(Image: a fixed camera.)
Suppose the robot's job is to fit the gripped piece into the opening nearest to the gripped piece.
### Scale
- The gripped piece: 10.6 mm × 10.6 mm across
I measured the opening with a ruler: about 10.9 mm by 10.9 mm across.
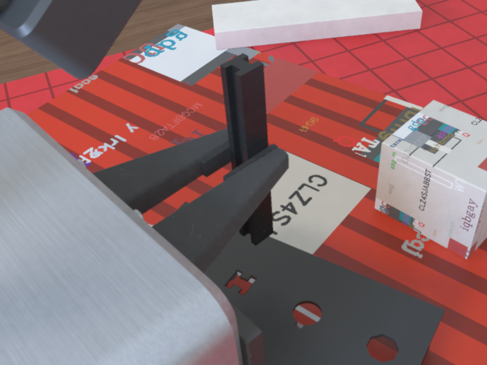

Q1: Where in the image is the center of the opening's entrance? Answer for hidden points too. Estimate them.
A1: x=240, y=281

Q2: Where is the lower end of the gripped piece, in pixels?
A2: x=256, y=233

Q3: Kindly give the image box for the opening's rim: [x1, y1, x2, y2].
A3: [225, 269, 255, 293]

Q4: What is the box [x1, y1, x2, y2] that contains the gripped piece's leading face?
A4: [240, 222, 272, 244]

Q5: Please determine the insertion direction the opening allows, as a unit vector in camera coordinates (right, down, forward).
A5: [0.07, 0.74, 0.67]

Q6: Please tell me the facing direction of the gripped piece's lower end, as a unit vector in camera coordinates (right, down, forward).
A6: [0.07, 0.74, 0.67]

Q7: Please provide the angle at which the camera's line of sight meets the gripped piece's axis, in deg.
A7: 43

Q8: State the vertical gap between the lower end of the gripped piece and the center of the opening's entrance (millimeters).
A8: 29.4

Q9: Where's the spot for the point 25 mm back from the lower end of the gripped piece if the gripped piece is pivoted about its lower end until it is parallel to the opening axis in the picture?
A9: x=253, y=192

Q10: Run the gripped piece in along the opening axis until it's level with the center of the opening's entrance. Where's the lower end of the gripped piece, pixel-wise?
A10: x=259, y=275

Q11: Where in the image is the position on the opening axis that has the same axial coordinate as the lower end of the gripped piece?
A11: x=235, y=239

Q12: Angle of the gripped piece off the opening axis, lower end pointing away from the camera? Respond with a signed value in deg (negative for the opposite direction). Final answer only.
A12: 0

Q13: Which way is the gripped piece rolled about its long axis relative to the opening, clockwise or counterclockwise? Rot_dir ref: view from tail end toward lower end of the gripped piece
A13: clockwise

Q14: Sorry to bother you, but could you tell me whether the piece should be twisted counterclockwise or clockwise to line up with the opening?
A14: Counterclockwise

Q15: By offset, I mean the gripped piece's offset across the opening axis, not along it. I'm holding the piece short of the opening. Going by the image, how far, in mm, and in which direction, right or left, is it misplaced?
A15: 9.4 mm, right

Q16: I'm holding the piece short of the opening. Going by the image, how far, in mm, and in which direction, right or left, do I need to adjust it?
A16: 9.4 mm, left

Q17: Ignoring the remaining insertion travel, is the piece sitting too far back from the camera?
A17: Yes.

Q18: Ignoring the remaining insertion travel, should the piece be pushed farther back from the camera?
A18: No.
